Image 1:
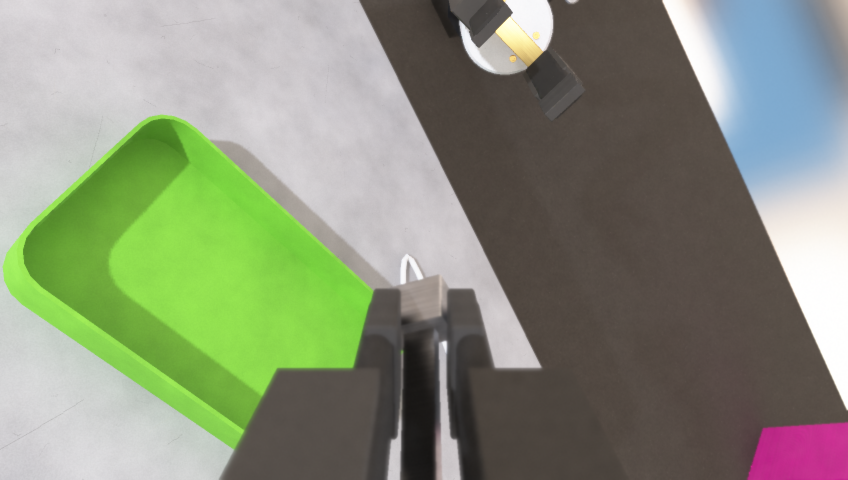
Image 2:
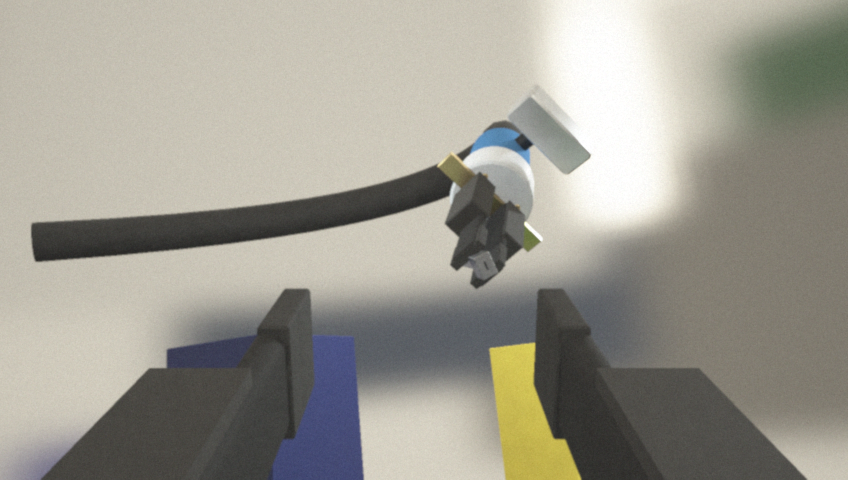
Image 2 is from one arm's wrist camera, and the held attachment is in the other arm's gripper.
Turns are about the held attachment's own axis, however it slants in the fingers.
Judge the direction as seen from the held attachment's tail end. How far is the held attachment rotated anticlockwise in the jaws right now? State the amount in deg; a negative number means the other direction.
+22
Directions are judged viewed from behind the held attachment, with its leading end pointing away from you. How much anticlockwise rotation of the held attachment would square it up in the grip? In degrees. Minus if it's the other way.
-22
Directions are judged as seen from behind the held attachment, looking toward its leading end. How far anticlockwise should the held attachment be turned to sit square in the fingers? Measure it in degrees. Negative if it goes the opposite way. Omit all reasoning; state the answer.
-22
